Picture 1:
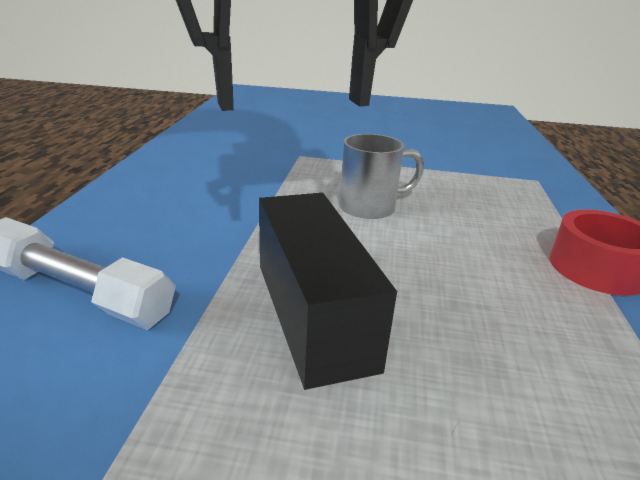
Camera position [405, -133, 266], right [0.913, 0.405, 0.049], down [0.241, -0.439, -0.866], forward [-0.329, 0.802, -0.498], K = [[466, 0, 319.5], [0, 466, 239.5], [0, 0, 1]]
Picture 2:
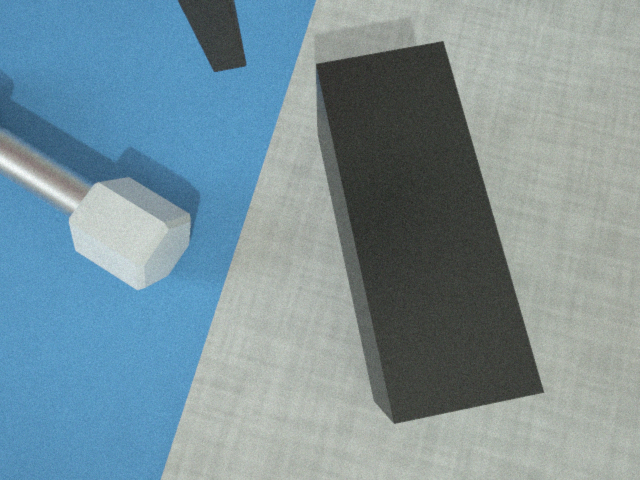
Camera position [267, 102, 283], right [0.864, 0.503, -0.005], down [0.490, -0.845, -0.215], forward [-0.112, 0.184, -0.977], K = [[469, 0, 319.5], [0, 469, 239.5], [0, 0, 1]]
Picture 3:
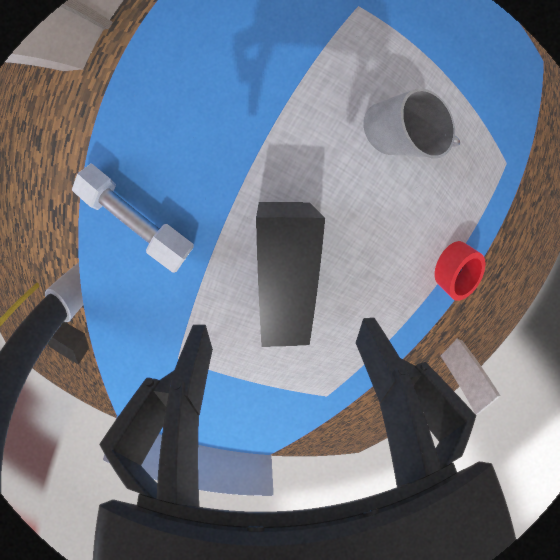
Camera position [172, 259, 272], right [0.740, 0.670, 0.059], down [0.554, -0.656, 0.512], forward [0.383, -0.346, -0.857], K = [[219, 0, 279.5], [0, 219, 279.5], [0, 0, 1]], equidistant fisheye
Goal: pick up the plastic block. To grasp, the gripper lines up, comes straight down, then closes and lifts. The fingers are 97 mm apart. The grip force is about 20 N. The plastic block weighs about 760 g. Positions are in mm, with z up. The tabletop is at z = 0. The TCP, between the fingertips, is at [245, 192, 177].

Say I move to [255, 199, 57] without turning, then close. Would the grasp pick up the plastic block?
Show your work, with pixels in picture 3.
Open fingertips: [243, 257] and [330, 256]
Their height above the table: 57 mm
Way in: clear.
The fingers overlap it by 21 mm from their tips.
Width at the pads: 63 mm
Once gripped, the pads press on it head-on.
Weight: about 760 g
Center of mass: [285, 276], 34 mm horizontally from the middle of where it's gripped
The pads can hold that.
Answer: Yes
